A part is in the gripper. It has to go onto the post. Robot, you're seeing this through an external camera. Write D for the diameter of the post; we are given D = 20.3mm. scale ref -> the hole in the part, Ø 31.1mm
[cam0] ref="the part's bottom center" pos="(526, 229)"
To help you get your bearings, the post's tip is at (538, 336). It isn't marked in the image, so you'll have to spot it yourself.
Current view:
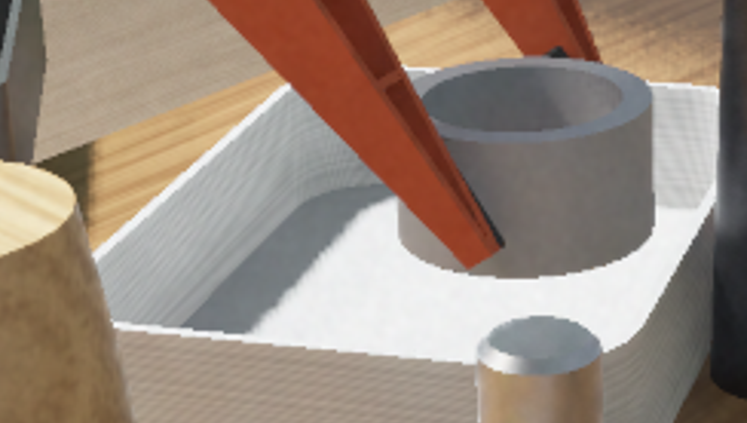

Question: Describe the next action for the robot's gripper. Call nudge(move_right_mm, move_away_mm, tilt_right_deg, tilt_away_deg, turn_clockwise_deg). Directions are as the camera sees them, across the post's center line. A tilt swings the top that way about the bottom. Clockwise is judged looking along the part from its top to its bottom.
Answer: nudge(1.4, -0.7, 0, 0, 0)
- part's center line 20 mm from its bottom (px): (522, 108)
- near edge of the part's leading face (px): (527, 279)
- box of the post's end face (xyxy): [487, 315, 589, 358]
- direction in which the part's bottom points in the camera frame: [0.04, 0.92, 0.39]
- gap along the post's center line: 18.2 mm
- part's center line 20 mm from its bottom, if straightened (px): (522, 108)
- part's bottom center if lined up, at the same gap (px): (535, 230)
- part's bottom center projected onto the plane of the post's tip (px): (529, 335)
